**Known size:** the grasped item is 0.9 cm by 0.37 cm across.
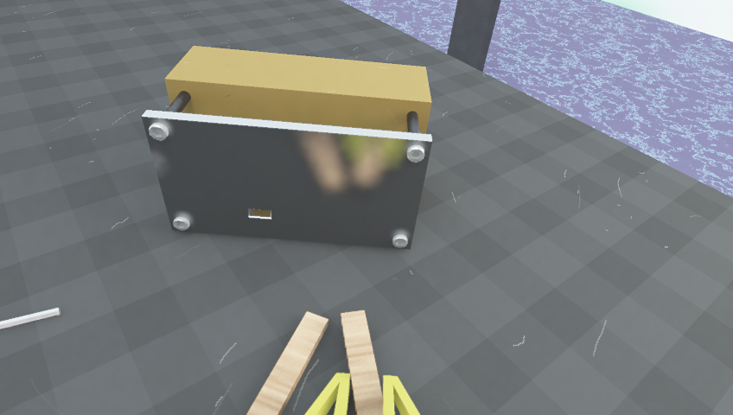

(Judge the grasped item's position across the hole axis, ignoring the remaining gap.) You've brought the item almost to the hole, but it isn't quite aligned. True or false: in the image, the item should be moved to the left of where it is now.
True
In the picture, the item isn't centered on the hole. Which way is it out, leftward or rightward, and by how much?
Rightward, 45 mm
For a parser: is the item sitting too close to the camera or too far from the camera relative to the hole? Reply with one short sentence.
It is too far from the camera.
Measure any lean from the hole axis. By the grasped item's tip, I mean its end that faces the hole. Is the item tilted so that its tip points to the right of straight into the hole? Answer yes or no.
no
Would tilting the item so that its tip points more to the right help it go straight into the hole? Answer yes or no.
yes
